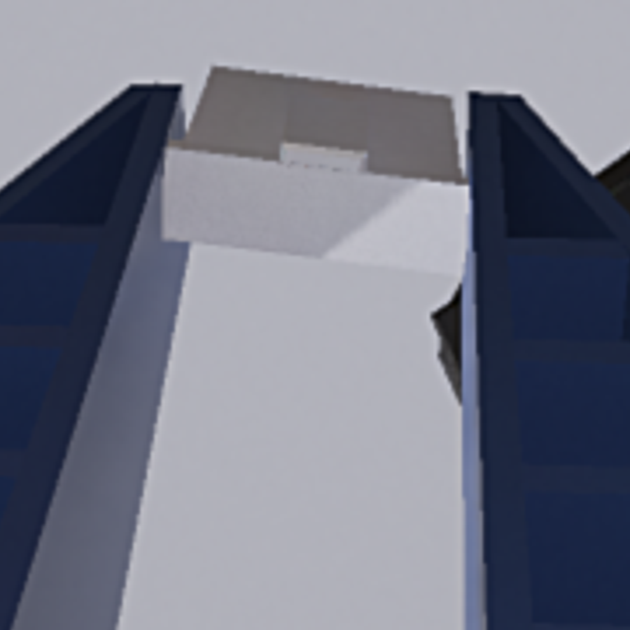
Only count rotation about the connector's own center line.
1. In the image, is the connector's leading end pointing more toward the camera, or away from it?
away

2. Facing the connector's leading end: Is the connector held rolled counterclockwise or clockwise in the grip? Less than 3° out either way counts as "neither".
counterclockwise

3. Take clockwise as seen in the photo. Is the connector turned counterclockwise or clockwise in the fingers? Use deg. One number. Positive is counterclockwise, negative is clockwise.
-6
